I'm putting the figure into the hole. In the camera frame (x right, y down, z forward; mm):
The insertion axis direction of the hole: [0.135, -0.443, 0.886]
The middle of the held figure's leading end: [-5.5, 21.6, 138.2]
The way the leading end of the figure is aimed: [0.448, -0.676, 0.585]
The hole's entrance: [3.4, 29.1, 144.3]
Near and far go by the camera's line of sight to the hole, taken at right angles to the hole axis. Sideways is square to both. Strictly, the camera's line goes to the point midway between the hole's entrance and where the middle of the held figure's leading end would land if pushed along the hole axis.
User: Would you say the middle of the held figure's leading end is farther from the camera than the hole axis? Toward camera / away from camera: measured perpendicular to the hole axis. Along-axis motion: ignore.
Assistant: No
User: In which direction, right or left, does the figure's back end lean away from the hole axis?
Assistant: Left
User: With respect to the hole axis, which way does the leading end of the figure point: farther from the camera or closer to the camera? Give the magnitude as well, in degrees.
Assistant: 24° closer
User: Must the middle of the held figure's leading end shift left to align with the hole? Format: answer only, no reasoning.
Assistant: No
